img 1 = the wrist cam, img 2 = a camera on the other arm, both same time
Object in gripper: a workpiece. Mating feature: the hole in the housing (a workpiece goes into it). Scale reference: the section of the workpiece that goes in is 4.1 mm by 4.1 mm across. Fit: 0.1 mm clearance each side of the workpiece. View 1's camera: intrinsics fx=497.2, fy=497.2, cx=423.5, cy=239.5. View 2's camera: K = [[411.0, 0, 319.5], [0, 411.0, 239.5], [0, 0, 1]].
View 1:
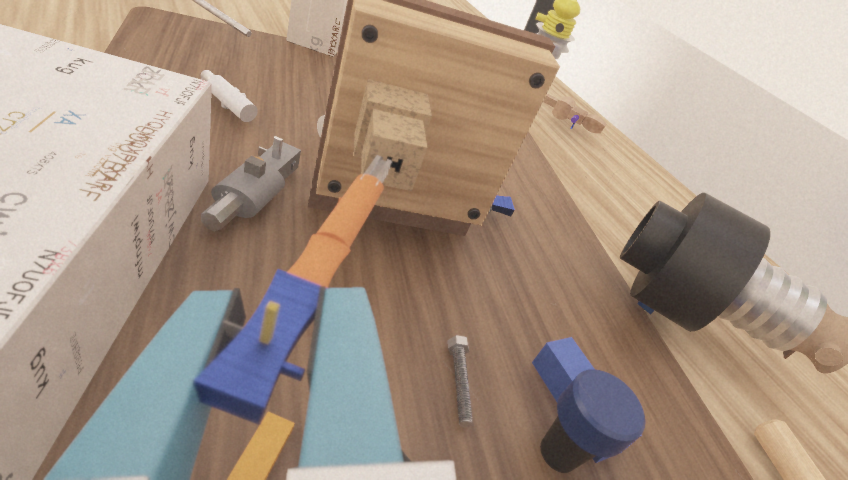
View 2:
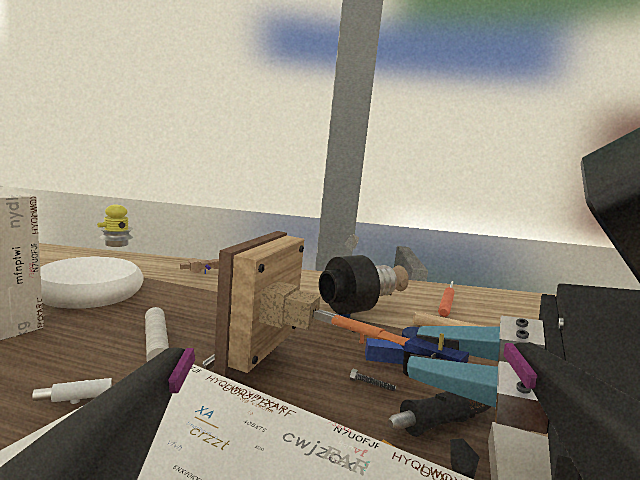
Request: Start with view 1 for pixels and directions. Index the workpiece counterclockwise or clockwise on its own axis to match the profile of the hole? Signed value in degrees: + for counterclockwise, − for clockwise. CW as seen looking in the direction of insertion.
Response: 1

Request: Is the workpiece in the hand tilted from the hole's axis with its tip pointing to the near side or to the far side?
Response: Far side

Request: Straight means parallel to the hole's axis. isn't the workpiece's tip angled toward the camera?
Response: no

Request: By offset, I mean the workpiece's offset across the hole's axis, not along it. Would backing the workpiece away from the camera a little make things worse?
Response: No

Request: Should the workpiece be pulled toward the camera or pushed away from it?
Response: pushed

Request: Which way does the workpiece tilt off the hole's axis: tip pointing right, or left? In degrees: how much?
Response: 15° right

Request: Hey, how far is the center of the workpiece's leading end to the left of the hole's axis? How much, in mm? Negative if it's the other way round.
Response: 2.5

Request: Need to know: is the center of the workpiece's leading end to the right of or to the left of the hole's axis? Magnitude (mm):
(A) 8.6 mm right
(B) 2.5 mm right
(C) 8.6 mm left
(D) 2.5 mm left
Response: D

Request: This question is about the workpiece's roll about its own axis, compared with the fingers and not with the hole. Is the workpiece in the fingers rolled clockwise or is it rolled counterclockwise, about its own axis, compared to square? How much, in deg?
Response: 17° clockwise

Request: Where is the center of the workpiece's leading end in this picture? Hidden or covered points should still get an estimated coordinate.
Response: [383, 162]

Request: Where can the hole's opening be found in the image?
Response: [393, 164]

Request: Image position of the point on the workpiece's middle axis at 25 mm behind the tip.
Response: [354, 206]

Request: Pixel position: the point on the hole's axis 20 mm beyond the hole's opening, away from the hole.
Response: [396, 211]

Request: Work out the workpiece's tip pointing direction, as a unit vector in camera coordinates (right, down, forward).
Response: [0.19, -0.52, 0.83]

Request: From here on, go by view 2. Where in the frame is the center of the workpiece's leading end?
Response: [315, 313]

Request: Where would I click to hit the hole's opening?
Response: [314, 312]

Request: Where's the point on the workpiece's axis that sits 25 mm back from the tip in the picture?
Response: [354, 325]

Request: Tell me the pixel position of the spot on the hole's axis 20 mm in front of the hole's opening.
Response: [349, 321]

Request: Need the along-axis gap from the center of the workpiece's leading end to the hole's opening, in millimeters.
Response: 1.6

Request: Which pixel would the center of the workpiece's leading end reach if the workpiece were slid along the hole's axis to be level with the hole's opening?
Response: [312, 312]

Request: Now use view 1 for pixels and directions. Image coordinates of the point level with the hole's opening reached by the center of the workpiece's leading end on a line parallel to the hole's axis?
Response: [383, 159]

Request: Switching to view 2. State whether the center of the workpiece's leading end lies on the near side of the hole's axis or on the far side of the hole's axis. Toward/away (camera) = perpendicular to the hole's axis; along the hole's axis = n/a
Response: Near side

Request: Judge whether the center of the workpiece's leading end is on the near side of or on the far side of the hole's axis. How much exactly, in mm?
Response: 3.1 mm to the near side
